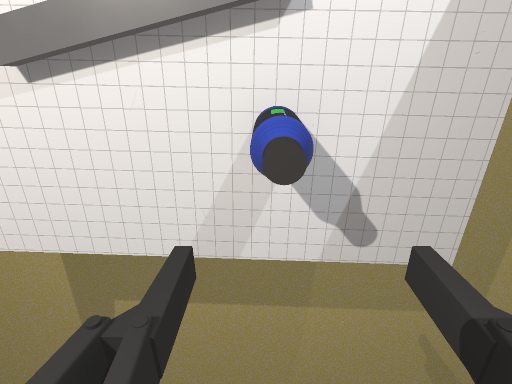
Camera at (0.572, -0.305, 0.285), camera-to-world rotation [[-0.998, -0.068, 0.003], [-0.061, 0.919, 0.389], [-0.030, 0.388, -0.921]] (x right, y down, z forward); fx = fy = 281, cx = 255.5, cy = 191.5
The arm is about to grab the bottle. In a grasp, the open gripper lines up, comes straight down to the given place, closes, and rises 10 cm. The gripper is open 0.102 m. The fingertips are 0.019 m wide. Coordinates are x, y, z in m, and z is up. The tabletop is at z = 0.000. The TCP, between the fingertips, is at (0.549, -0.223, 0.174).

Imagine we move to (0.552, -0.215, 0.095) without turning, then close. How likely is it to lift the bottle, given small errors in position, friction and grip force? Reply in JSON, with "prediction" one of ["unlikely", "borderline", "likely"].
{"prediction": "unlikely"}

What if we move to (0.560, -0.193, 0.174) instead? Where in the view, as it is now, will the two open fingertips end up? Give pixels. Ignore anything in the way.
(174, 306) and (370, 308)

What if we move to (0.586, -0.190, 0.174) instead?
(126, 308) and (319, 310)

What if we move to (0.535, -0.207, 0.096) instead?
(236, 218) and (372, 218)

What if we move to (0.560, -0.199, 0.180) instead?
(169, 306) and (377, 308)
